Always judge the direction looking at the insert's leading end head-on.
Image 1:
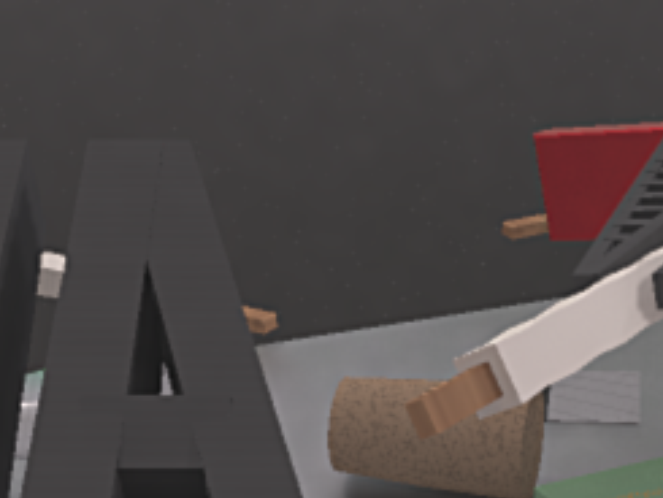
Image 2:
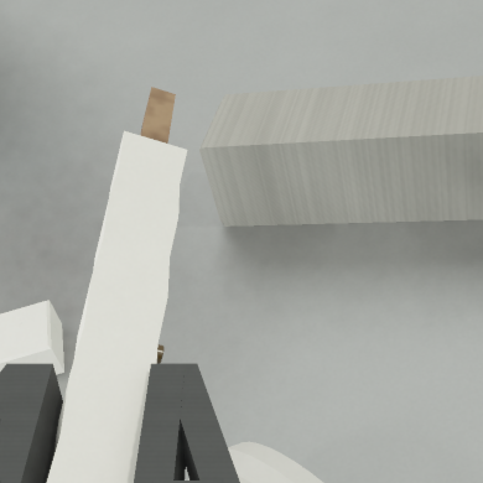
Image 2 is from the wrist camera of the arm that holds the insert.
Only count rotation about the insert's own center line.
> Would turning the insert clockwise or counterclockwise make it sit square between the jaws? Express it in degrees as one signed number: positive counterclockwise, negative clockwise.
-19
